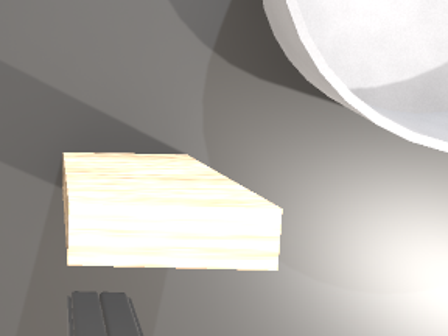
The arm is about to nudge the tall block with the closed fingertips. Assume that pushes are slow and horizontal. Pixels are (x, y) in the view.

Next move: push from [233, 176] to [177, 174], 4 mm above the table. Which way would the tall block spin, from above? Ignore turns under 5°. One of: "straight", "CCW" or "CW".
straight
